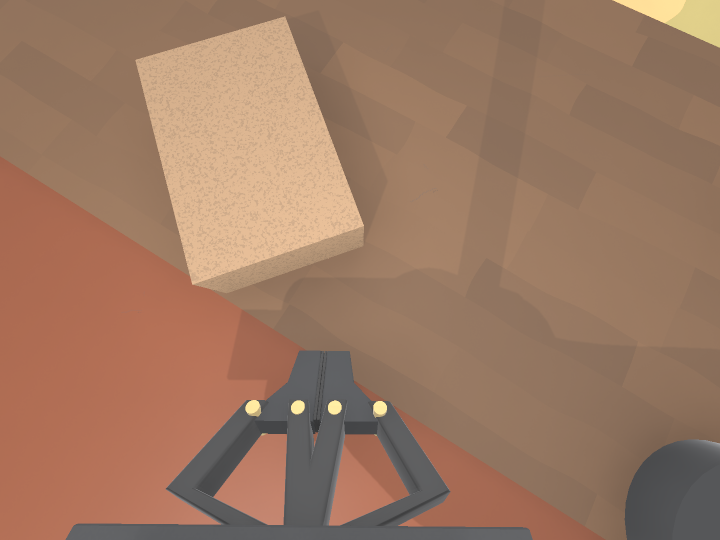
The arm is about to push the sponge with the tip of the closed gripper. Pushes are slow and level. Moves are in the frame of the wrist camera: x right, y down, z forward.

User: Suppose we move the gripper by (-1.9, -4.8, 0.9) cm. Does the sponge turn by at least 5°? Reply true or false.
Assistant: false

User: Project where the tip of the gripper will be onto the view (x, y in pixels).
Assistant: (285, 242)

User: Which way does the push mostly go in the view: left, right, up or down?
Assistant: up
